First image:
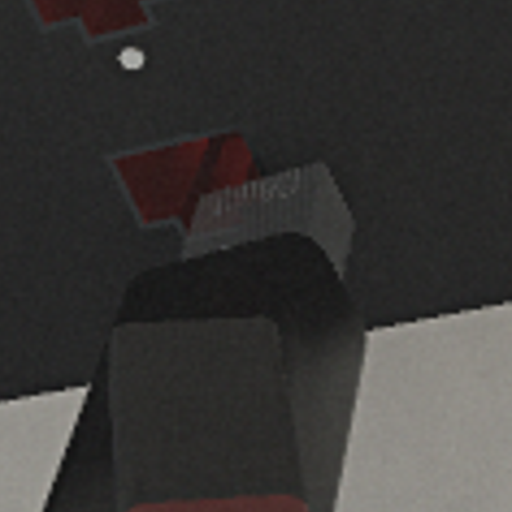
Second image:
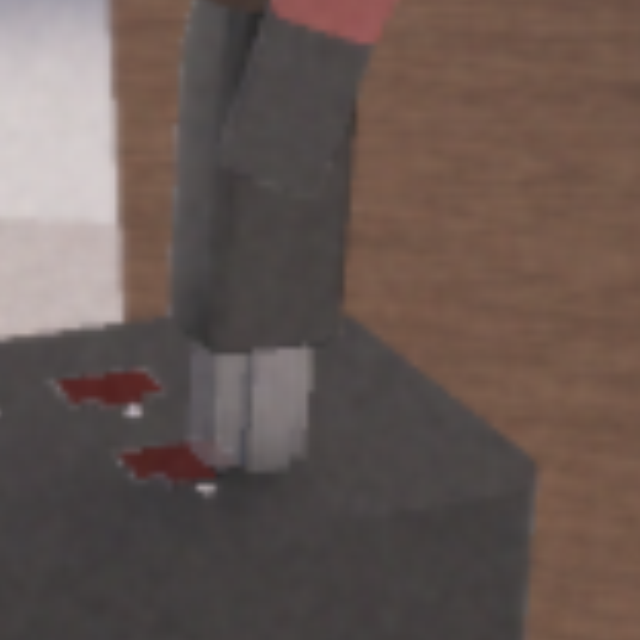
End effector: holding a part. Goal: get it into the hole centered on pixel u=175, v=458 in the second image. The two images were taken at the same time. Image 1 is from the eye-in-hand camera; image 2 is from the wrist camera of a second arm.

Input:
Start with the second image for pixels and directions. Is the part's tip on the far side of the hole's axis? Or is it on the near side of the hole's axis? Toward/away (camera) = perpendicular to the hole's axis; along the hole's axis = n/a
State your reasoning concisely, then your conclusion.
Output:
The second image: tip at (245, 453), hole at (175, 458)
The first image: tip at (278, 207), hole at (191, 177)
Let g be the gap along the axis, d the offset away from the second image's camera, and s the offset to the right in the second image
s ≈ 8.0 mm
In the second image it looks 1.0 mm out along the axis: 0.9 g + 0.43 d - 0.01 s = 1.0
In the first image it looks -0.3 mm out along the axis: 0.61 g - 0.76 d - 0.22 s = -0.3
Solving: g = 1.5 mm, d = -0.7 mm
Answer: Near side

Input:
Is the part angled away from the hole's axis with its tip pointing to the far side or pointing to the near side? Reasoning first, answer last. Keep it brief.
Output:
Tip at (245, 453)
30 mm back along its center line: (261, 201)
If it were straight, that would be at (253, 203)
The difference has a component of 2.6 px to the far side
At about 2.98 px/mm, that's 2.6 / 2.98 = 0.9 mm
Its rear end leans asin(0.9 / 30) = 2° that way, so its tip points to the near side
Answer: Near side

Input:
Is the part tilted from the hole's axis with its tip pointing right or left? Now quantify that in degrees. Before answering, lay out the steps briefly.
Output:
Tip at (245, 453)
30 mm back along its center line: (261, 201)
If it were straight, that would be at (253, 203)
The difference has a component of 7.4 px right
At about 9.13 px/mm, that's 7.4 / 9.13 = 0.8 mm
Its rear end leans asin(0.8 / 30) = 2° that way, so its tip points left
Answer: 2° left
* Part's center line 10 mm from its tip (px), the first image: (258, 276)
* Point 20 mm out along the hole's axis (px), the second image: (179, 296)
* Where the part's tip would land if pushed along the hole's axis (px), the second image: (245, 465)
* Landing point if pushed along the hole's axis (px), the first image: (281, 197)
